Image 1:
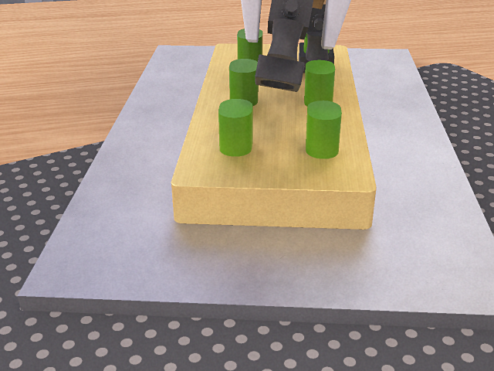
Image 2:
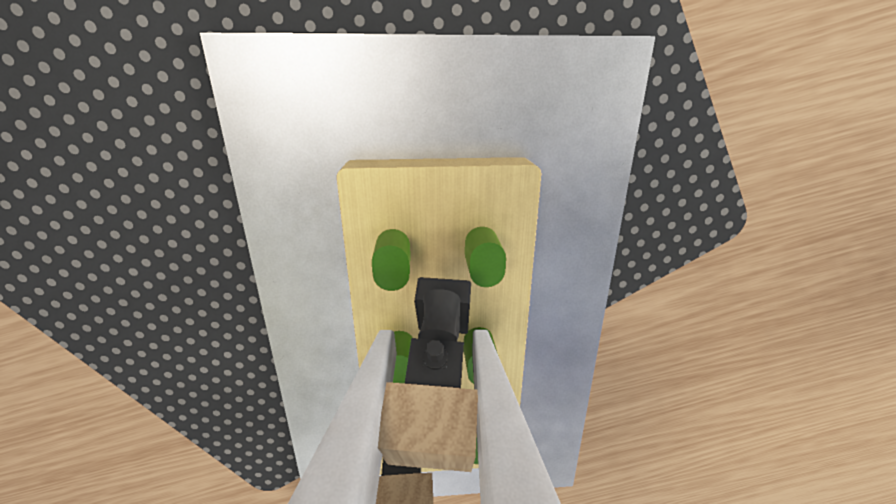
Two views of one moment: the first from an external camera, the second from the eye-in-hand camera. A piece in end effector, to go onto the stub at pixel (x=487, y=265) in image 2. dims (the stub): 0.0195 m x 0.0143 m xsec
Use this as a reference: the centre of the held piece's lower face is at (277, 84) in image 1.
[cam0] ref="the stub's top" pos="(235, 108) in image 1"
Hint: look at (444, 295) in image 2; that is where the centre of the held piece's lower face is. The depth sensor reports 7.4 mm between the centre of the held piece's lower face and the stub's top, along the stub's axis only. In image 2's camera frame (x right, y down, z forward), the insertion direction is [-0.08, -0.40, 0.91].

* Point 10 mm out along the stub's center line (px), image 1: (235, 86)
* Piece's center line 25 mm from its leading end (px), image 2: (438, 358)
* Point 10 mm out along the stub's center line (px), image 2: (492, 277)
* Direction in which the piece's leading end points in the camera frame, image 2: [0.08, -0.81, 0.59]
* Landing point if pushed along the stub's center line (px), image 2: (443, 286)
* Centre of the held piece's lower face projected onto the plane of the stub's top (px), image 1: (276, 100)
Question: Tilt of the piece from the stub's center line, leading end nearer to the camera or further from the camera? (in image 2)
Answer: Nearer
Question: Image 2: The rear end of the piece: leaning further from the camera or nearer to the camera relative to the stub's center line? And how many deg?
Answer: 27.9° further
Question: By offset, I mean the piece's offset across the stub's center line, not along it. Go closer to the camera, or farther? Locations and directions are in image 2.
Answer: Closer.
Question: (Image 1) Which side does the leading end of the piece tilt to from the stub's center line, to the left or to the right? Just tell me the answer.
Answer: Left
